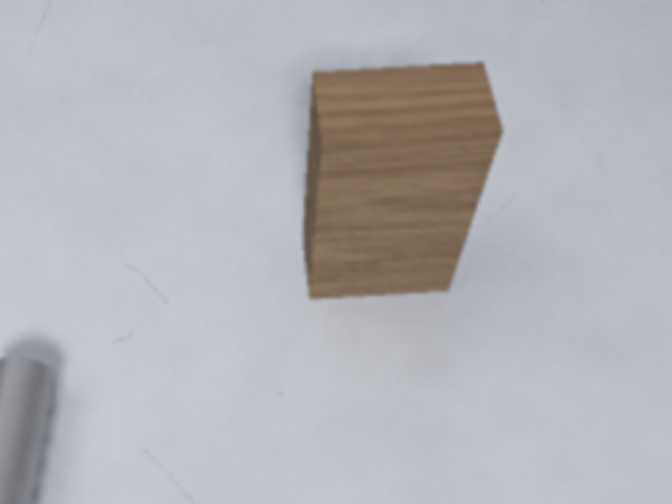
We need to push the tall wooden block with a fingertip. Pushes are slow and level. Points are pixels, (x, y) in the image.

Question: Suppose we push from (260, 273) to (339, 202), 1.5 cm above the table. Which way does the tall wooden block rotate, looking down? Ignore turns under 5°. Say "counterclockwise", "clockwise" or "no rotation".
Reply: clockwise
